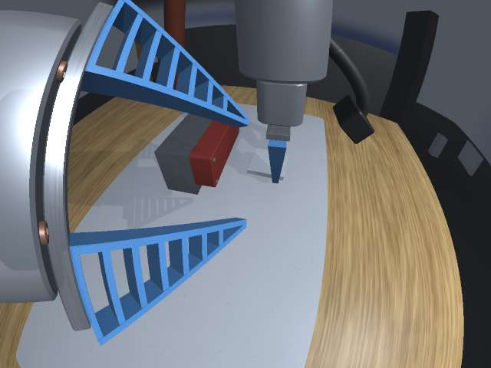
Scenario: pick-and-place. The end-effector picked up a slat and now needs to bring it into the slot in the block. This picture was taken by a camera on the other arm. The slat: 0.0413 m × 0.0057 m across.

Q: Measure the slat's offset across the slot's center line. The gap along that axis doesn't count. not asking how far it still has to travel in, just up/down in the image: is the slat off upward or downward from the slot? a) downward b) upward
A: a

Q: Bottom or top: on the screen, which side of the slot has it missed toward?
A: bottom

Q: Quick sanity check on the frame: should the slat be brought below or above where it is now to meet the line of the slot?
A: Above

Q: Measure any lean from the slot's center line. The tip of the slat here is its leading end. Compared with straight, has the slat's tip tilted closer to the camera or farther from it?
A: Farther from the camera.

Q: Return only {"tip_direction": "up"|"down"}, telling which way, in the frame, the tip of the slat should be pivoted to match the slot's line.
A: {"tip_direction": "down"}

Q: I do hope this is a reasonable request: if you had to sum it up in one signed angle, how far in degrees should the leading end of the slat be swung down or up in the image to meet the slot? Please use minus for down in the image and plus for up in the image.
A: -3°

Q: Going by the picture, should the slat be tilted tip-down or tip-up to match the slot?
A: tip-down
